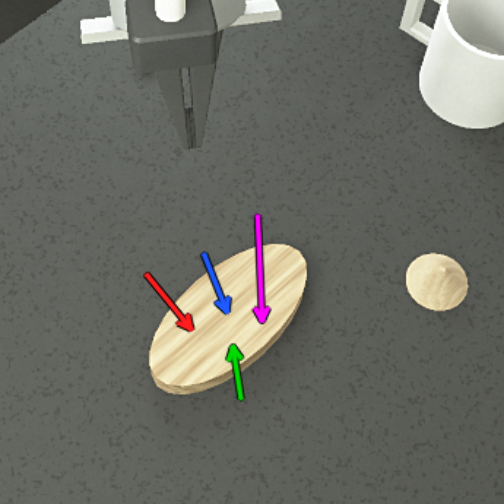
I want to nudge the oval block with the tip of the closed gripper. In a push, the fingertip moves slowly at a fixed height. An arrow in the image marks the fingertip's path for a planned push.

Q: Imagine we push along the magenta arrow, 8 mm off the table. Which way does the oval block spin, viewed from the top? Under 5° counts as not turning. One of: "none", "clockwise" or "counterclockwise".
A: clockwise

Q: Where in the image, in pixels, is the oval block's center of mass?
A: (229, 317)

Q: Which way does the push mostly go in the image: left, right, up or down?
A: down

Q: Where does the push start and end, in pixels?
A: From (257, 216) to (262, 320)
